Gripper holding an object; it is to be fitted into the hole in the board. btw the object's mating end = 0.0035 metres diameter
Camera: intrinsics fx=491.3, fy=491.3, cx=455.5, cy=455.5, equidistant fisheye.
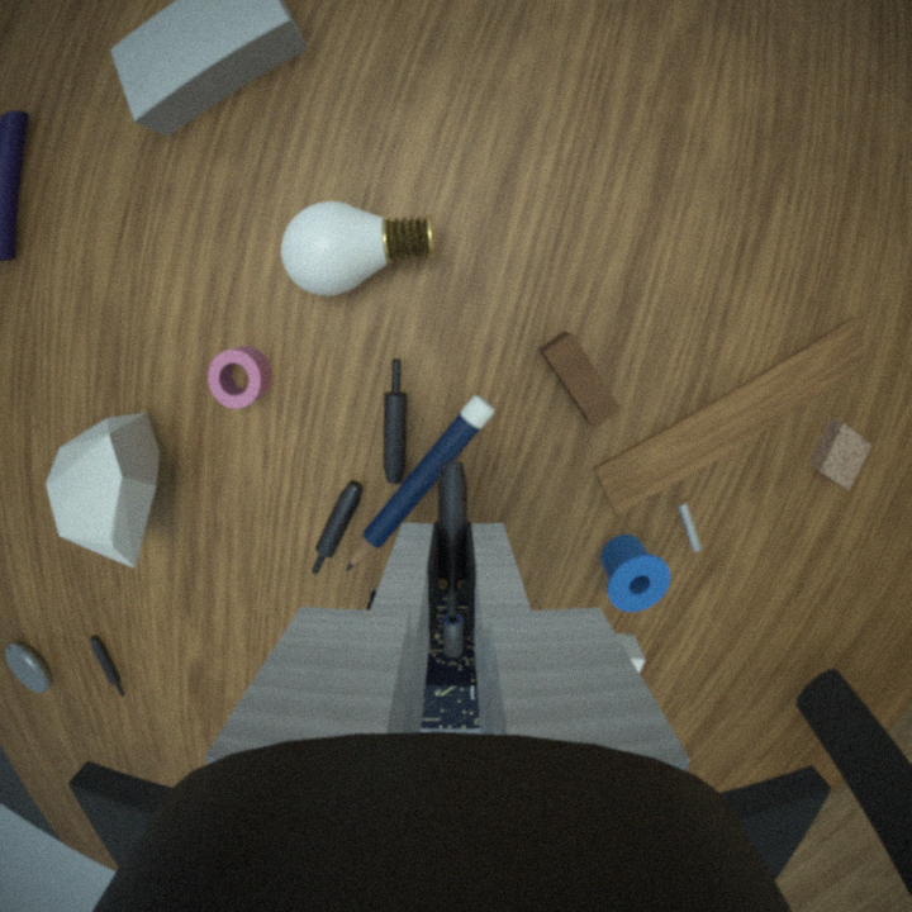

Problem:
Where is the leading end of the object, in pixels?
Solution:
(452, 615)
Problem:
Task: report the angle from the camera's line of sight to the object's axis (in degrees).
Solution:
68
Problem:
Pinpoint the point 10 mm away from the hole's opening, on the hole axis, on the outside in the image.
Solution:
(452, 596)
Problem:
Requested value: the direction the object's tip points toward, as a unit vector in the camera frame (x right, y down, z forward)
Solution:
[-0.01, 1.00, 0.06]
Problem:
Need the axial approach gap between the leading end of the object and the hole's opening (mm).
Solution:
5
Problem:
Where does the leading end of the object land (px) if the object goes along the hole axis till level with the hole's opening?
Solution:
(452, 627)
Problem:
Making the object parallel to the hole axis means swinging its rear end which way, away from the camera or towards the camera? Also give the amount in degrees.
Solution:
15° towards
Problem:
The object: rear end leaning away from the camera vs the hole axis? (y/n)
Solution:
Yes
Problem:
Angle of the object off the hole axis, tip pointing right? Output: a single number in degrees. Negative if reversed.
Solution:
-1
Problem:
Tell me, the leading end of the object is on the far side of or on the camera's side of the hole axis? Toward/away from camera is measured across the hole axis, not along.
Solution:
Camera's side
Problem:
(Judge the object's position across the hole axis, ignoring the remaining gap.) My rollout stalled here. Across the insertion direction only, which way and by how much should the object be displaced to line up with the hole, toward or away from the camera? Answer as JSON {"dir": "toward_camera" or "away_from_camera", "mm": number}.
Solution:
{"dir": "away_from_camera", "mm": 5}
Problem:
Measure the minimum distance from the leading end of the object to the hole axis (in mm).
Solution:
5
